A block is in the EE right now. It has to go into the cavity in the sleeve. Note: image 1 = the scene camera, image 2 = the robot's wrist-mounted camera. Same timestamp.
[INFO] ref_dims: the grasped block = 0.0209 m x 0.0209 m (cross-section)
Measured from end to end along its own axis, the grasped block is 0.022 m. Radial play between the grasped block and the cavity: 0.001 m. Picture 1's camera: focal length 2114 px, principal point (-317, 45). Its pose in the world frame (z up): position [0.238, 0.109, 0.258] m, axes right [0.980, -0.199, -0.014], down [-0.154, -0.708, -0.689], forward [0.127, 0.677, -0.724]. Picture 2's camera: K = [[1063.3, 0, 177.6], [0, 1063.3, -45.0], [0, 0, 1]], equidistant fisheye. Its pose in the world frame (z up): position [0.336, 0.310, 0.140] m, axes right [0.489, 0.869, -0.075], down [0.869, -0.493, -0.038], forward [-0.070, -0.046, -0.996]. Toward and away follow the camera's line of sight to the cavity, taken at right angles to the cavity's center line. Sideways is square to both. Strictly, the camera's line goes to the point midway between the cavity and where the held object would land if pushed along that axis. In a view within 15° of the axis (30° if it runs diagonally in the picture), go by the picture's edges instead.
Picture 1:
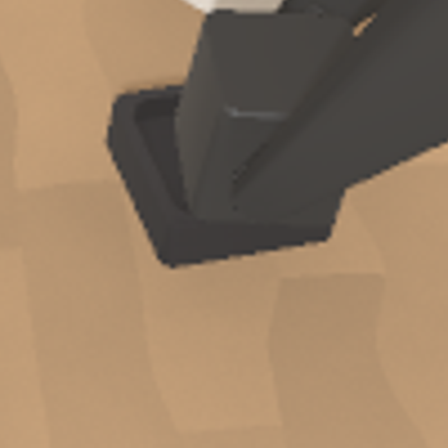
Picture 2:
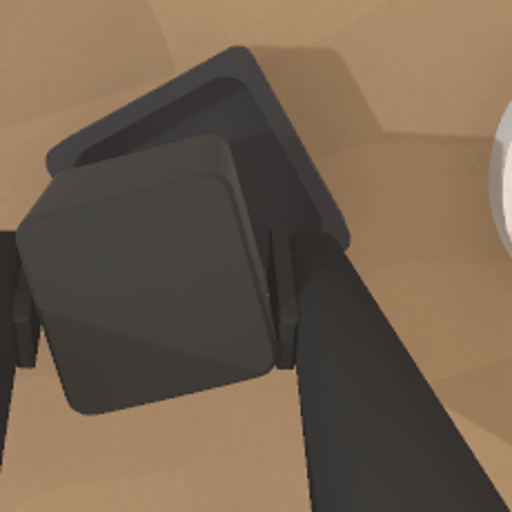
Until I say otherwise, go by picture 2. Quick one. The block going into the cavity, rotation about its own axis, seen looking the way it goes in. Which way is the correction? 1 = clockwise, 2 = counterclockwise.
2
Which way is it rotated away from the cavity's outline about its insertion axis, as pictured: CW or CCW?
CW
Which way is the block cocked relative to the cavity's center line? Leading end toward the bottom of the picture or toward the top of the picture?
Up
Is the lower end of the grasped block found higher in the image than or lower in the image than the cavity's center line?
Lower
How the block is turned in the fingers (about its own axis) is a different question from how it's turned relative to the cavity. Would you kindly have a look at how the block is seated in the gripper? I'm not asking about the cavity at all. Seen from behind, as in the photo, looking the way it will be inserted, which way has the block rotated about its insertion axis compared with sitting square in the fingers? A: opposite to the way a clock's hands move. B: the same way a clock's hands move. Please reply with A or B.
A
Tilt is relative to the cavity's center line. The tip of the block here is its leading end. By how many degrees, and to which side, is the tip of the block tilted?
2° to the left
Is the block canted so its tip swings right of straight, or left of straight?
Left
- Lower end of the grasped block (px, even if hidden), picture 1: (252, 171)
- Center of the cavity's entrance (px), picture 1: (226, 147)
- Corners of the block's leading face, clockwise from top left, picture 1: (175, 117), (309, 125), (332, 227), (192, 219)
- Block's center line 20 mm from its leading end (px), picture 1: (284, 74)
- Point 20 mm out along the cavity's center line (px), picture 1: (250, 53)
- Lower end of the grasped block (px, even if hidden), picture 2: (159, 238)
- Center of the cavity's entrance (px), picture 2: (197, 202)
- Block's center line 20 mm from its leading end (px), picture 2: (148, 292)
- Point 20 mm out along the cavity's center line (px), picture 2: (185, 242)
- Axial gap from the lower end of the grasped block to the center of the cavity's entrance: 0.8 mm
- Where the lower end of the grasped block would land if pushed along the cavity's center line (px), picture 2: (159, 237)
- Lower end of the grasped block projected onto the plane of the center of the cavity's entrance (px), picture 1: (251, 174)
